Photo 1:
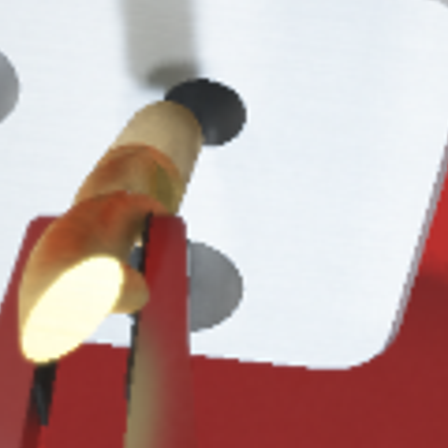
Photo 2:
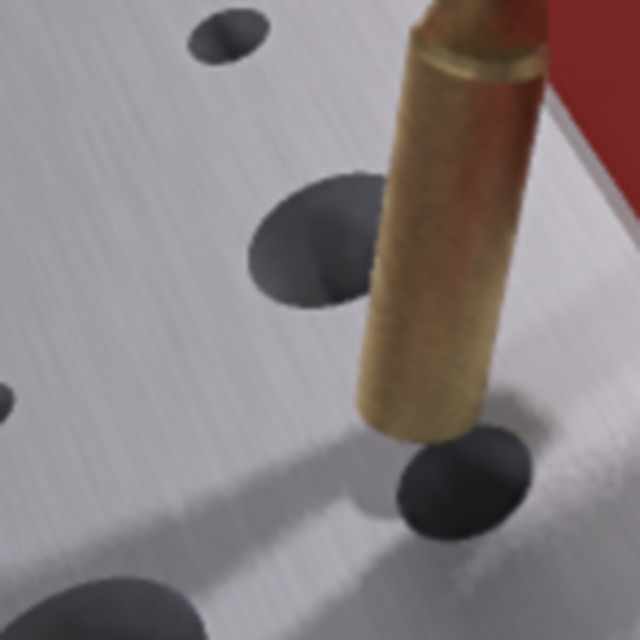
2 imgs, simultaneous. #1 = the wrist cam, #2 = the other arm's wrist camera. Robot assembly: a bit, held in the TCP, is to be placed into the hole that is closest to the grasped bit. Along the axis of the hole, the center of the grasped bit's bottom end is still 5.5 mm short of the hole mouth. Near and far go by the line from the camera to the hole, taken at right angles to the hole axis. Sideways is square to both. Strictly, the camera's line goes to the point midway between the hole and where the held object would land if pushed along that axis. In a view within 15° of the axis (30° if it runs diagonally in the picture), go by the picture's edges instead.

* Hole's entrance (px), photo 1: x=203, y=114
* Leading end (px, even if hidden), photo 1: x=164, y=138
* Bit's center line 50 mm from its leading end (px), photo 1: x=121, y=217
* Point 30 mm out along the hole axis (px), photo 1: x=190, y=273
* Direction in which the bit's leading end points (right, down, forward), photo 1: [0.00, -0.17, 0.99]
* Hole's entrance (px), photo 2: x=465, y=482
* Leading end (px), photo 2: x=417, y=412
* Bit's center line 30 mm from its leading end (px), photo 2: x=469, y=116
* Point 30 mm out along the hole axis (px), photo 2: x=322, y=276
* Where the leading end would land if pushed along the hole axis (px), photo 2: x=440, y=445
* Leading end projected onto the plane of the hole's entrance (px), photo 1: x=167, y=111
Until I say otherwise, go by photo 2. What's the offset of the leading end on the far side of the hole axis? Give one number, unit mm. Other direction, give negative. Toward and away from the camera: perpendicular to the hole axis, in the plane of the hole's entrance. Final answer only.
4.7
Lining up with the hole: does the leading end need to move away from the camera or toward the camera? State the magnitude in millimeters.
Toward, 4.7 mm
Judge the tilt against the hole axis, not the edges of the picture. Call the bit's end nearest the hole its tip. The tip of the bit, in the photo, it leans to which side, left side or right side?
left
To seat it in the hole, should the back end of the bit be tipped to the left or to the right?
left
